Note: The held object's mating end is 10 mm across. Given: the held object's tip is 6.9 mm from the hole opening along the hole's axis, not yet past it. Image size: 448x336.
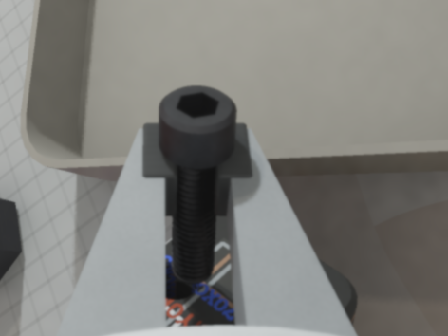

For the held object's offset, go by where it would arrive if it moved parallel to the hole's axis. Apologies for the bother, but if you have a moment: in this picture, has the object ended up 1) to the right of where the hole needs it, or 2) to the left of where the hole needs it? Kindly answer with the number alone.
1
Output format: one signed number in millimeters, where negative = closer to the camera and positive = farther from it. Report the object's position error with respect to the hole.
-2
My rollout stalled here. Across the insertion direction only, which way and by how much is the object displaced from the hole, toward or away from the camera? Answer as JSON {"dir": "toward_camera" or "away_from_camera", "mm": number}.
{"dir": "toward_camera", "mm": 2}
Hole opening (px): (175, 279)
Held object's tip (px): (192, 267)
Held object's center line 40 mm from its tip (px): (196, 130)
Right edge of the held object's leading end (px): (213, 268)
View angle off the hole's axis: 40°
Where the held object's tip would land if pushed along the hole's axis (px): (191, 288)
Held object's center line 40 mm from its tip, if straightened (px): (197, 130)
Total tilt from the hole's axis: 0°
